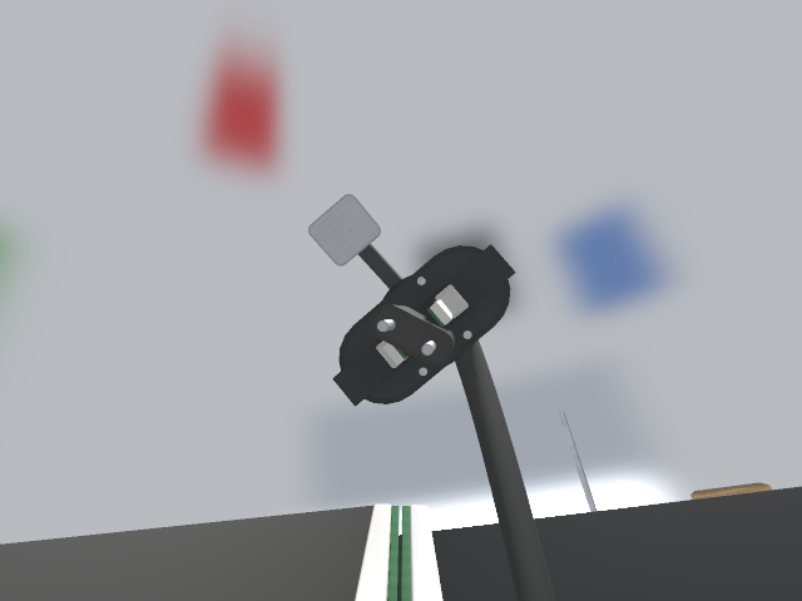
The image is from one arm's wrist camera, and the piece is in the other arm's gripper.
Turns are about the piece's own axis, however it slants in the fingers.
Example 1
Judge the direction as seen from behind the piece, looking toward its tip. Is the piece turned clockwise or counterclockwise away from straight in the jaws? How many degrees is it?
clockwise, 23°
